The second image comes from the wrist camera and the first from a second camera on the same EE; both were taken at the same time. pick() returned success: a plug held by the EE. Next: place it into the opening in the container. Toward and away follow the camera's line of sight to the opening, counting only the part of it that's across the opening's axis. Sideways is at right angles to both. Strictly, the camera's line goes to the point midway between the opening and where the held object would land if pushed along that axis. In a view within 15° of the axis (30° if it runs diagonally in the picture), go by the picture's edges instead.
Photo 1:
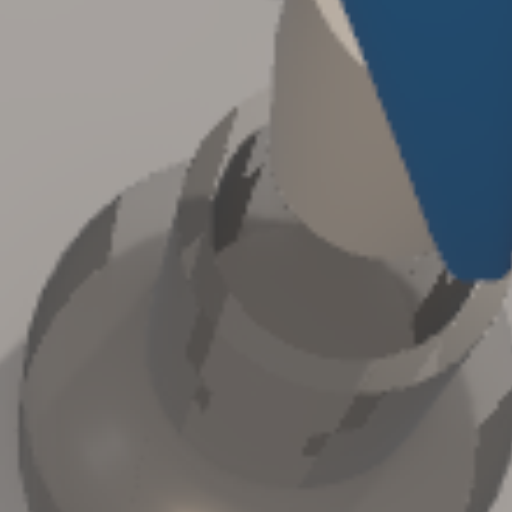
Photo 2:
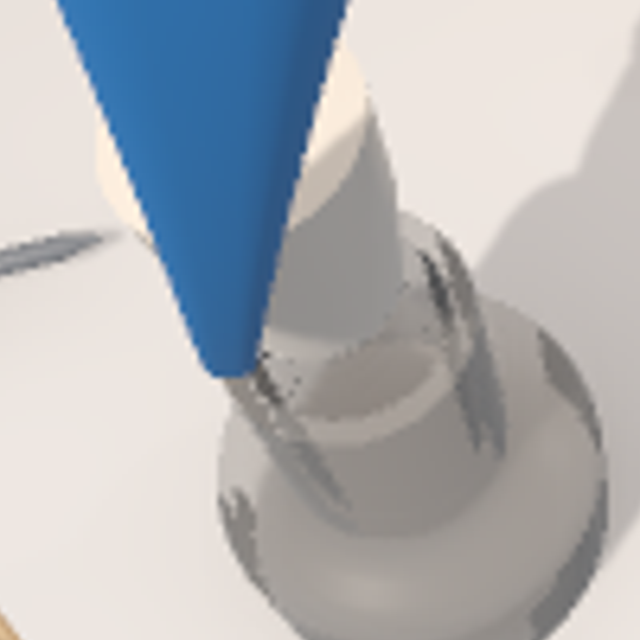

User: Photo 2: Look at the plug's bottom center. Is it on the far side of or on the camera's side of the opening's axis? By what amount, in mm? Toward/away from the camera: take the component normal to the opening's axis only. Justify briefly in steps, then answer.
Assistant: Photo 2: bottom at (315, 276), opening at (342, 320)
Photo 1: bottom at (382, 153), opening at (350, 227)
Let g be the gap along the axis, d the offset away from photo 2's camera, and s the offset to the right in photo 2
s ≈ -0.7 mm
In photo 2 it looks 4.4 mm out along the axis: 0.48 g + 0.88 d = 4.4
In photo 1 it looks 5.5 mm out along the axis: 0.4 g - 0.68 d - 0.61 s = 5.5
Solving: g = 11.0 mm, d = -1.0 mm
So: camera's side, 1.0 mm

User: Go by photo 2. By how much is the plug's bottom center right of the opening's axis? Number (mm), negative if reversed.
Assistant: -0.7

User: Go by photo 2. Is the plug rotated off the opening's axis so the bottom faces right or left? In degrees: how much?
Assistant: right, 2 degrees
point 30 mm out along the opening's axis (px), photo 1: (436, 45)
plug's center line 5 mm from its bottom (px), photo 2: (300, 251)
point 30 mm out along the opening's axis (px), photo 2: (265, 148)
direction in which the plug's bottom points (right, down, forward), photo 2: [0.28, 0.47, 0.84]
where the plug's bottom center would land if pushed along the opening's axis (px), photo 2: (340, 332)
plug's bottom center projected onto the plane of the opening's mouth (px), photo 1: (354, 212)
